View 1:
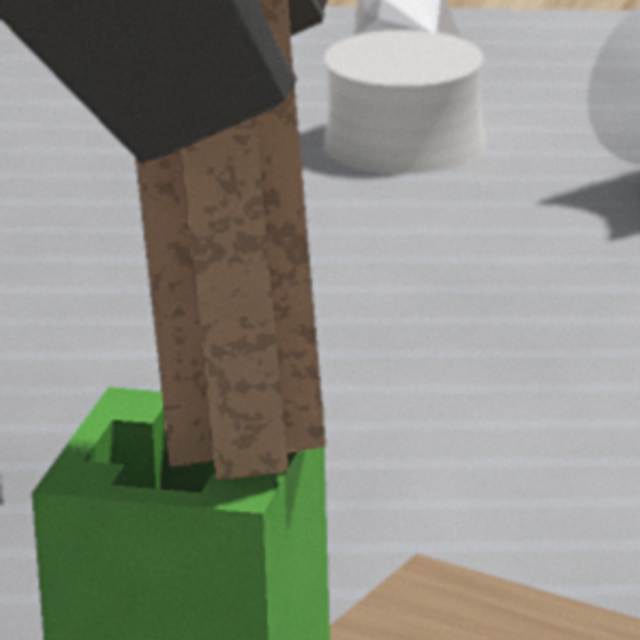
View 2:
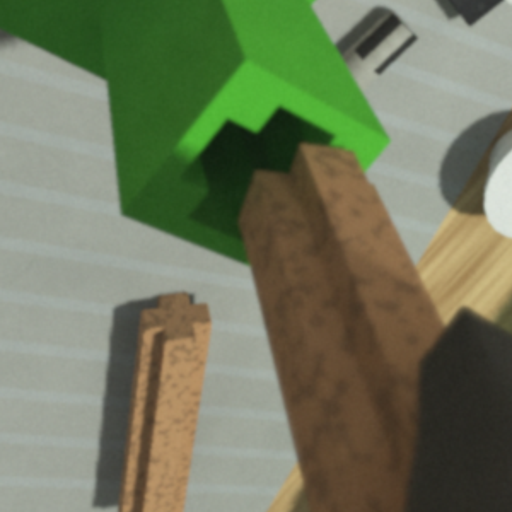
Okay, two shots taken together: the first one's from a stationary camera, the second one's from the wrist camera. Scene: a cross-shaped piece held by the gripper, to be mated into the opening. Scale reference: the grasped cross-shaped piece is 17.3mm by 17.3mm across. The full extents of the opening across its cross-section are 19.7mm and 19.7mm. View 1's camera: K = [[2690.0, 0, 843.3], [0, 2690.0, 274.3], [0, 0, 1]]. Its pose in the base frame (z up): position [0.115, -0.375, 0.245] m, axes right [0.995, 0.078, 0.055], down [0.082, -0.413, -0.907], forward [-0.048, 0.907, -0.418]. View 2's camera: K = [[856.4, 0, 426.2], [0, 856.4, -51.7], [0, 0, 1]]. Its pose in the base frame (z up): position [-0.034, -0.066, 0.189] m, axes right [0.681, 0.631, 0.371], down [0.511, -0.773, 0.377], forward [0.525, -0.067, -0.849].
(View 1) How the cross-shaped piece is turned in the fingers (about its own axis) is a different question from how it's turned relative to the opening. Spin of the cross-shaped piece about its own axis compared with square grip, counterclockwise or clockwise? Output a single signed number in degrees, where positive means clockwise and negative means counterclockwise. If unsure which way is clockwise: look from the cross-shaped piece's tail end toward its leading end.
-14

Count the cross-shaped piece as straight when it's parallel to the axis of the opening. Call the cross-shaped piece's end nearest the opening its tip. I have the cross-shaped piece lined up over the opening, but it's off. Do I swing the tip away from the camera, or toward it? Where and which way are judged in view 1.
Away from the camera.

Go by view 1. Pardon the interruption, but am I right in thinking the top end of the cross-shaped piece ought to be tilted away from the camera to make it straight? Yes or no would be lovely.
No

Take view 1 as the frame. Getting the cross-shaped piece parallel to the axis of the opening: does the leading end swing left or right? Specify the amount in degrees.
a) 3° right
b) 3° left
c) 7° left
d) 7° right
b

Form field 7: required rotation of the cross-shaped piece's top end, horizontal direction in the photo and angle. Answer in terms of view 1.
Right, 3°

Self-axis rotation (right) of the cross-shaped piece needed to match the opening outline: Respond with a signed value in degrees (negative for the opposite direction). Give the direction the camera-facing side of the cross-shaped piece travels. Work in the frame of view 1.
-21

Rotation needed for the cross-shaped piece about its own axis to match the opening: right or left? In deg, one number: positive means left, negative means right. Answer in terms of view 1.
21

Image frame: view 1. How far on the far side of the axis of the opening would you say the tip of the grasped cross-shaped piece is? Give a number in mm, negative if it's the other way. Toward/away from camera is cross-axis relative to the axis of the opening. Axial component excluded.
-2.1

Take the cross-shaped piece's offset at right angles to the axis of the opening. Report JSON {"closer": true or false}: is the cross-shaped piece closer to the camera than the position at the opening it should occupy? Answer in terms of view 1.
{"closer": true}

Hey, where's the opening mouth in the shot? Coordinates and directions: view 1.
(182, 447)

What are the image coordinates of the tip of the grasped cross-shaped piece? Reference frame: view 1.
(246, 444)

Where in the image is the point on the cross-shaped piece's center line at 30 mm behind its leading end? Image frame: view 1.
(221, 199)

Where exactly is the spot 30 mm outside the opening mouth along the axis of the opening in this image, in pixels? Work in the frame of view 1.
(169, 205)

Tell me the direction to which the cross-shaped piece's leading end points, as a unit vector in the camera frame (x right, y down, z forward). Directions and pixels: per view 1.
[0.00, 0.92, 0.40]

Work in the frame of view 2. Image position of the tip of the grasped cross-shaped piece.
(307, 199)

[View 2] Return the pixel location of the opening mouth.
(263, 176)

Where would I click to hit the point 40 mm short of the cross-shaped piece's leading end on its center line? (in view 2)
(398, 443)

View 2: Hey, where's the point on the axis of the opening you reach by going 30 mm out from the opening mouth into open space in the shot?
(323, 349)

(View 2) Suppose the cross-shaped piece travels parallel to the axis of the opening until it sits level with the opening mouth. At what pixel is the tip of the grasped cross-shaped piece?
(305, 195)

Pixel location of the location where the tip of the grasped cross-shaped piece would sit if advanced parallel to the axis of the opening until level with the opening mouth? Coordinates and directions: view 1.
(246, 452)

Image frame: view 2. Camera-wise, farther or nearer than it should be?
Farther

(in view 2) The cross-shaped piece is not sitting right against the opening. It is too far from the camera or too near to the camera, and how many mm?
Too far from the camera, by 5.9 mm.
